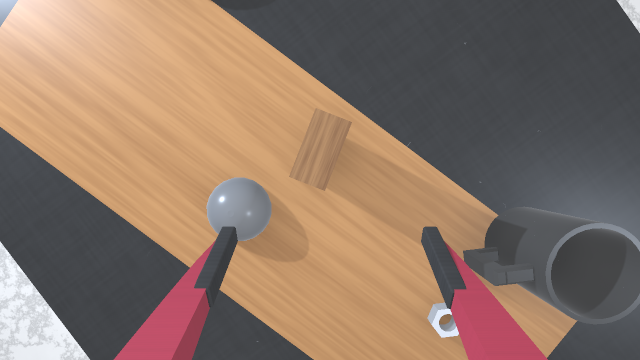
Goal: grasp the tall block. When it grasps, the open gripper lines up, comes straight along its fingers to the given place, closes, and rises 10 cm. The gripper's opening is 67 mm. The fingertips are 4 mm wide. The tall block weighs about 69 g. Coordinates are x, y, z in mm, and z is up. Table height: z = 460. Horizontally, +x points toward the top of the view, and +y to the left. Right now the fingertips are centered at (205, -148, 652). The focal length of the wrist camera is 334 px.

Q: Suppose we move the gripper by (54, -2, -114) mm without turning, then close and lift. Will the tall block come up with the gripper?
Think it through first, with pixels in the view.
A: Open fingertips: (283, 123) and (379, 123)
Their height above the table: 78 mm
Way in: clear.
The fingers overlap it by 30 mm from their tips.
Width at the pads: 29 mm
Once gripped, the pads press on it about 10° from head-on.
Weight: about 69 g
Center of mass: (322, 152)
The pads can hold that.
Answer: Yes

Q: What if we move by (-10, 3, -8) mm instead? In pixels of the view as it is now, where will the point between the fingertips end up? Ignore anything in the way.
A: (321, 255)

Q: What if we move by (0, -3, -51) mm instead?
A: (335, 213)

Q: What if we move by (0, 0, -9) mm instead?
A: (328, 229)

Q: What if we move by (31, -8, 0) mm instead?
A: (350, 147)

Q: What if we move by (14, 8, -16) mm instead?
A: (308, 192)

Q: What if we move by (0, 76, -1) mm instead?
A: (126, 232)

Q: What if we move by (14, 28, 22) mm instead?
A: (233, 200)
